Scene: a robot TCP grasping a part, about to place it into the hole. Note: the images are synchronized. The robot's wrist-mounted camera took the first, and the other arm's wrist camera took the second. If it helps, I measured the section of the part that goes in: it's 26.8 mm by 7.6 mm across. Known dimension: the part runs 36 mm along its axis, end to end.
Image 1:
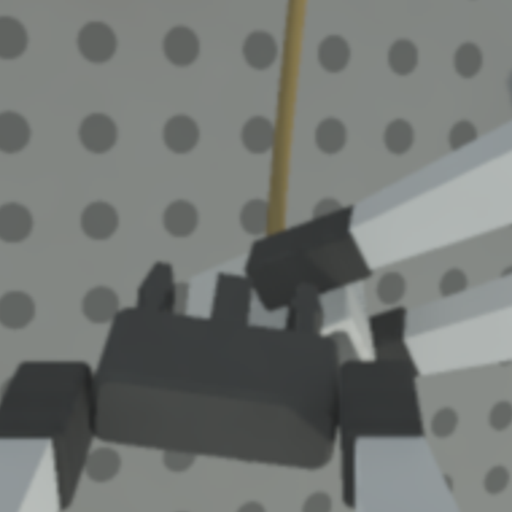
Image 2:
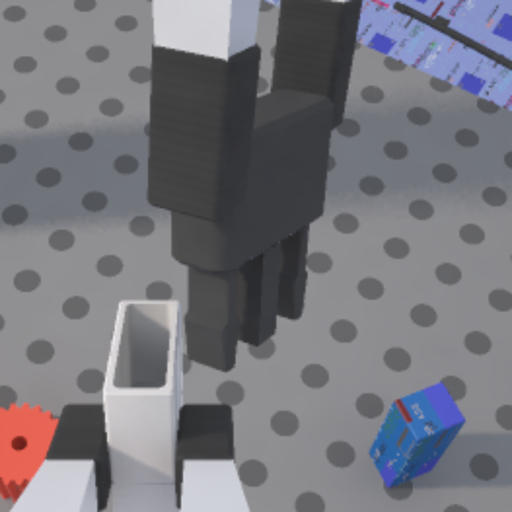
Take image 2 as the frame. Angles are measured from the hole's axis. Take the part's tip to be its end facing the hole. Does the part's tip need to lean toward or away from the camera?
It needs to lean away from the camera.

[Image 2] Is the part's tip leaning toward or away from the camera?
It's leaning toward the camera.

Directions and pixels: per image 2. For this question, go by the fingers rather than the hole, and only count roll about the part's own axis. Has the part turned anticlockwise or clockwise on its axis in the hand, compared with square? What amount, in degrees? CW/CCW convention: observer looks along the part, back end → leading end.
clockwise, 9.2 degrees

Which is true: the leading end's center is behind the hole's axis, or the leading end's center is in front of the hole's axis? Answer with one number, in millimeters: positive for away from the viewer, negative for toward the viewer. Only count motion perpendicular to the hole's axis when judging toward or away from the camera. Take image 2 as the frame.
-1.6

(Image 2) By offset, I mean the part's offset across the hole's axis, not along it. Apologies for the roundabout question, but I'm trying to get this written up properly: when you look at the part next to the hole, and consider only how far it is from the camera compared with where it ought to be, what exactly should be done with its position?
Move it farther from the camera

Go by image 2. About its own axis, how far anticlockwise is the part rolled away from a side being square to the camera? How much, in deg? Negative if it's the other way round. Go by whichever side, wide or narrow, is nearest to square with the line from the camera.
-31.0

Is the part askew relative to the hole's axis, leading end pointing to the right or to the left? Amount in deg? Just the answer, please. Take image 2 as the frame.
left, 1.0 degrees

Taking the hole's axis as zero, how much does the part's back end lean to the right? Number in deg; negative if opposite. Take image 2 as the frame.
1.0

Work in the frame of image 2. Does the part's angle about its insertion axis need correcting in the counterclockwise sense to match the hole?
Yes.

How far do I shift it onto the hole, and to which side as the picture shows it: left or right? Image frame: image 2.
17.2 mm to the left

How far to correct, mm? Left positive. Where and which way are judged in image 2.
17.2 mm

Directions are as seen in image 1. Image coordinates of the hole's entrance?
[276, 380]

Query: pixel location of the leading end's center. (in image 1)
[233, 295]

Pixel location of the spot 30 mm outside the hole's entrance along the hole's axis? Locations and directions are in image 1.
[278, 493]

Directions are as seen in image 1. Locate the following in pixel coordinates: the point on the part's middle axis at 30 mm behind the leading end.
[217, 401]

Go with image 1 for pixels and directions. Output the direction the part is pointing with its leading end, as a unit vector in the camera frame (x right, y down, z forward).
[-0.02, -0.52, 0.86]

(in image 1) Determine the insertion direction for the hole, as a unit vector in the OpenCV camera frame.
[-0.06, -0.51, 0.86]

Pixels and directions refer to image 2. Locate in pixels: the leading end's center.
[247, 336]

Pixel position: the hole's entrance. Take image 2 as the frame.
[144, 342]

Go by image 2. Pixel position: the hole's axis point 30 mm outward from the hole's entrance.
[134, 165]

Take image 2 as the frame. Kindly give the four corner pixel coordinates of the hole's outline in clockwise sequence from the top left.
[126, 303], [172, 303], [165, 388], [111, 388]

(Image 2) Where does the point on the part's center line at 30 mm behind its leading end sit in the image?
[255, 152]

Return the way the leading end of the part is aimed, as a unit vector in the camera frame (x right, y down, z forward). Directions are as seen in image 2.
[-0.02, 0.82, 0.57]

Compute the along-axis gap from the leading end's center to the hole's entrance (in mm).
1.9 mm

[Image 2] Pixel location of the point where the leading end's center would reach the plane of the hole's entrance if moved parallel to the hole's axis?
[247, 345]

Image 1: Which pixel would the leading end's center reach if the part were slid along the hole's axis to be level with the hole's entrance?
[233, 290]

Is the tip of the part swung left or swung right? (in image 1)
It's swung right.

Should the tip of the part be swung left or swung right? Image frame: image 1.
It should be swung left.
